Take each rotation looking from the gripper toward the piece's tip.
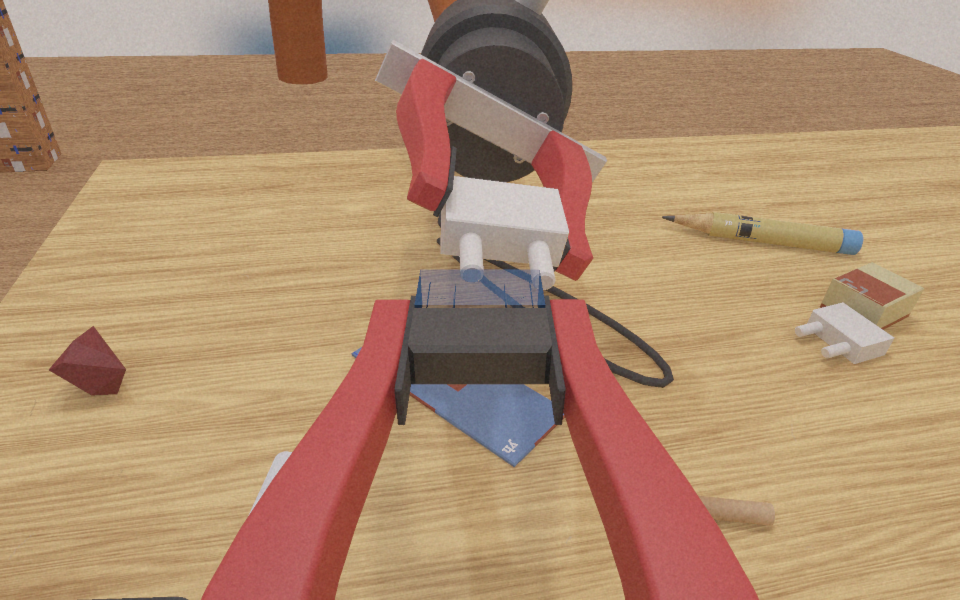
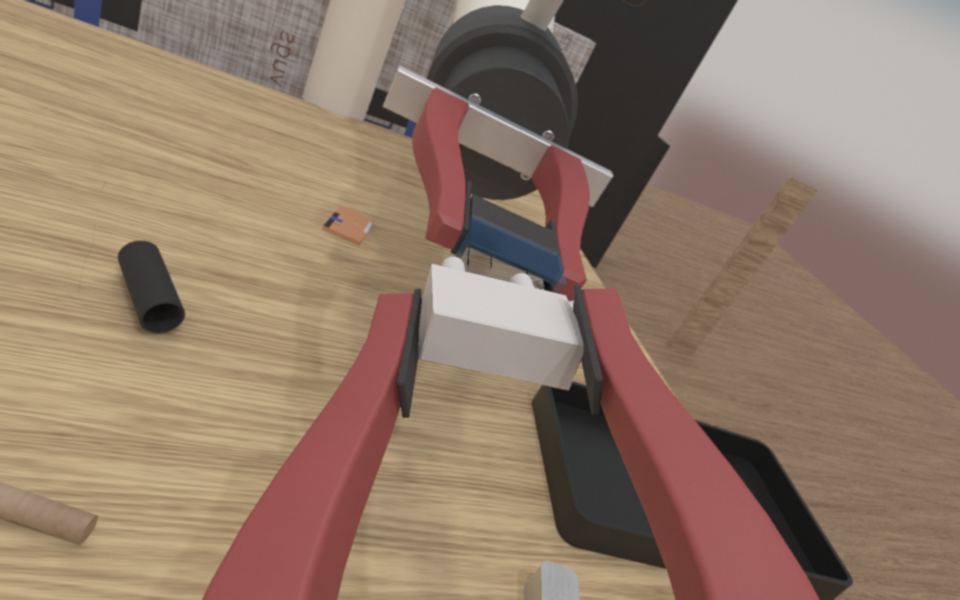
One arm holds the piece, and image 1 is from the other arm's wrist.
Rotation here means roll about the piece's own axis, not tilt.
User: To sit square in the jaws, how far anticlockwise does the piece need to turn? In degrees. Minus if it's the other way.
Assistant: 19

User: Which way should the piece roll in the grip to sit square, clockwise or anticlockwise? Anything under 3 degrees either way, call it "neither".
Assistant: Anticlockwise
